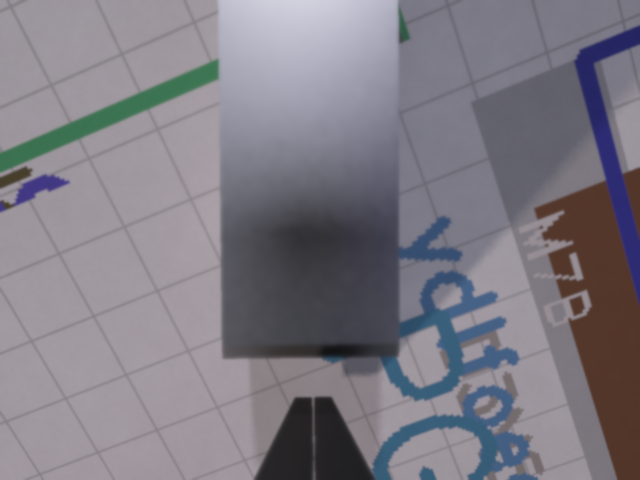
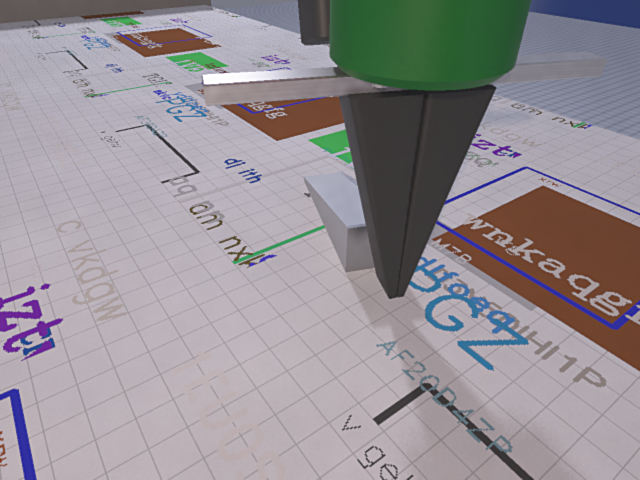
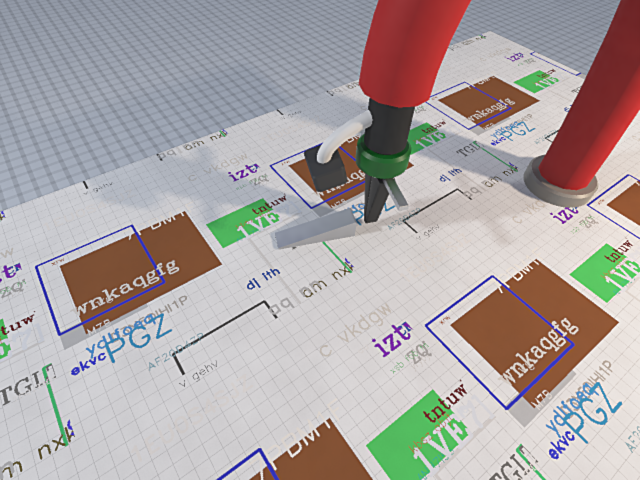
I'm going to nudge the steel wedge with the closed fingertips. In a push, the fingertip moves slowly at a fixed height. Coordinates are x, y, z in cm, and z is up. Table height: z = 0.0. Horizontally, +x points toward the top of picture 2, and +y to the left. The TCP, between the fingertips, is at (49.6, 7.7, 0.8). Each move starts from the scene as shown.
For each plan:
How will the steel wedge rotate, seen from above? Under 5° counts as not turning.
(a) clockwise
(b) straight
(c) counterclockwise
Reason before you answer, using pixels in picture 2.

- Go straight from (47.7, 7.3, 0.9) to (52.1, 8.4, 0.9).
Center of mass: (349, 215)
Path: (406, 317) to (368, 249)
The line of the push goes through the center of mass.
That leaves almost no lever to turn it.
Answer: b

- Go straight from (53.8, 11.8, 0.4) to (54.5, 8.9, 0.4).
Center of mass: (349, 215)
Path: (298, 238) to (353, 230)
Looking along the push, its line passes 0.8 cm right of the center of mass.
Pushing on the right turns it counterclockwise.
Answer: c

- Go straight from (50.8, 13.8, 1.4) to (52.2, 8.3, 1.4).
Center of mass: (349, 215)
Path: (251, 258) to (372, 241)
Looking along the push, its line passes 3.2 cm right of the center of mass.
Pushing on the right turns it counterclockwise.
Answer: c

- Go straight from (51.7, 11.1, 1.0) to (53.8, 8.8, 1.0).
Center of mass: (349, 215)
Path: (311, 253) to (357, 228)
Looking along the push, its line passes 1.3 cm right of the center of mass.
Pushing on the right turns it counterclockwise.
Answer: c

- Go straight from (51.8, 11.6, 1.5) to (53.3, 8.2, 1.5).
Center of mass: (349, 215)
Path: (300, 244) to (372, 225)
Looking along the push, its line passes 2.1 cm right of the center of mass.
Pushing on the right turns it counterclockwise.
Answer: c

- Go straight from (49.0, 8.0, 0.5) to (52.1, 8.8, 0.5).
Center of mass: (349, 215)
Path: (383, 301) to (360, 257)
Looking along the push, its line passes 0.4 cm left of the center of mass.
That leaves almost no lever to turn it.
Answer: b

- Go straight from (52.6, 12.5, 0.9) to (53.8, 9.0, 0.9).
Center of mass: (349, 215)
Path: (283, 243) to (353, 230)
Looking along the push, its line passes 1.4 cm right of the center of mass.
Pushing on the right turns it counterclockwise.
Answer: c
